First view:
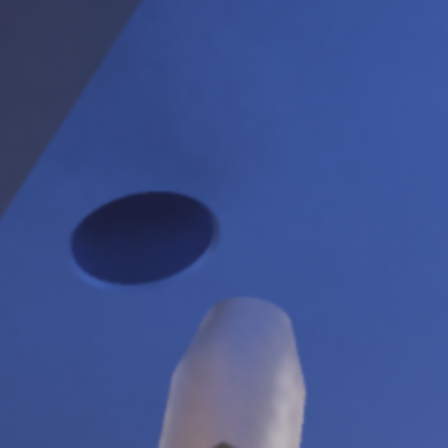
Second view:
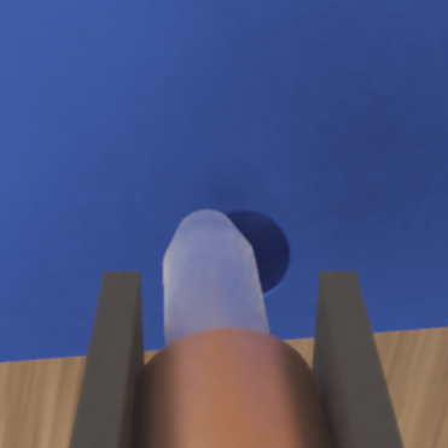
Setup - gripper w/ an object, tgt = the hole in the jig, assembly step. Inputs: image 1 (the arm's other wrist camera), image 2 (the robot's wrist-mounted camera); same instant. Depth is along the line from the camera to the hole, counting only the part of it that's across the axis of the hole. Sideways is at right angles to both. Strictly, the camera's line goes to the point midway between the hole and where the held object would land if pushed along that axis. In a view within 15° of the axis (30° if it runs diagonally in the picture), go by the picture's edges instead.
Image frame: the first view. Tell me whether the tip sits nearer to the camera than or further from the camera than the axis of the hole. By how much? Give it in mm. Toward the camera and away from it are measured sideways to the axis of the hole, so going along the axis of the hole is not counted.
1.8 mm further
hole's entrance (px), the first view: [144, 243]
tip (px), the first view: [248, 322]
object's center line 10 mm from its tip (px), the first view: [232, 429]
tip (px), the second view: [206, 234]
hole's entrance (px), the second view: [244, 255]
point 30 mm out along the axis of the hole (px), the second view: [208, 363]
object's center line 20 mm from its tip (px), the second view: [218, 345]
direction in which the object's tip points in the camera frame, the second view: [-0.07, -0.45, 0.89]
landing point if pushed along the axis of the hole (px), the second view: [217, 211]
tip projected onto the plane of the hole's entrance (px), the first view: [225, 237]
